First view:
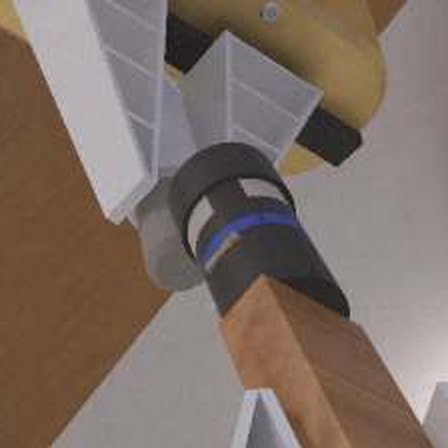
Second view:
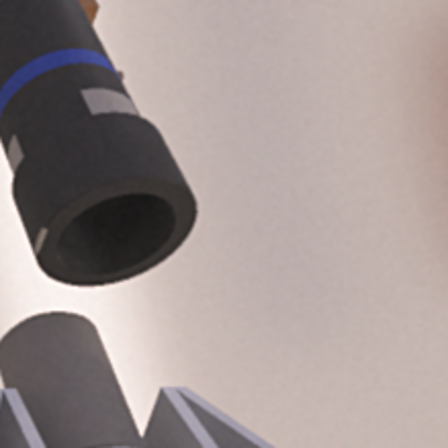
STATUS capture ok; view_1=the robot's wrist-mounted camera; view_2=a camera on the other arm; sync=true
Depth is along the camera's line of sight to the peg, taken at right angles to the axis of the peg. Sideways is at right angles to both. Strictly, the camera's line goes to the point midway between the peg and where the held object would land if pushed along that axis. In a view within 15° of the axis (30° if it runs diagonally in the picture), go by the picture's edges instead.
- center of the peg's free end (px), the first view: (182, 267)
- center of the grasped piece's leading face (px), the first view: (221, 191)
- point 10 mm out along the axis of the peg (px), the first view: (188, 297)
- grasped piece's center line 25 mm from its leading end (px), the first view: (258, 264)
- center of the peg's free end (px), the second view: (43, 337)
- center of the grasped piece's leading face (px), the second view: (115, 236)
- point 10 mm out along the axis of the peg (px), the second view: (25, 287)
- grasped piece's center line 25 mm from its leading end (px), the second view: (58, 110)
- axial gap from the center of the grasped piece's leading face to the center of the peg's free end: 1.1 mm
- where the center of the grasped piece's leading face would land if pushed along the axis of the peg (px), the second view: (118, 241)
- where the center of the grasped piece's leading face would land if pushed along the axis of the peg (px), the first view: (220, 188)
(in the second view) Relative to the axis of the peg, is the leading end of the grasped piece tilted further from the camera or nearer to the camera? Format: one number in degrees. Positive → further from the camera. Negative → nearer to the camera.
+4.8
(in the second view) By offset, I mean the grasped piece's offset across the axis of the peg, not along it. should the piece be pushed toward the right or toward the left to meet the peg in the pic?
toward the left
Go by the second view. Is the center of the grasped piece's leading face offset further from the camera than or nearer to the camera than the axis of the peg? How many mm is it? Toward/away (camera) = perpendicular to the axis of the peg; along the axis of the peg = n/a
12.6 mm nearer
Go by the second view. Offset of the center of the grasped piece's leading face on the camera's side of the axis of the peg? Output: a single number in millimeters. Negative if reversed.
+12.6
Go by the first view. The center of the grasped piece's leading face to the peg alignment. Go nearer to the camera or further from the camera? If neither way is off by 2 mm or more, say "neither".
further
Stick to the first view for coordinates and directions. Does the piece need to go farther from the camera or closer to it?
Farther from the camera, by 14.6 mm.
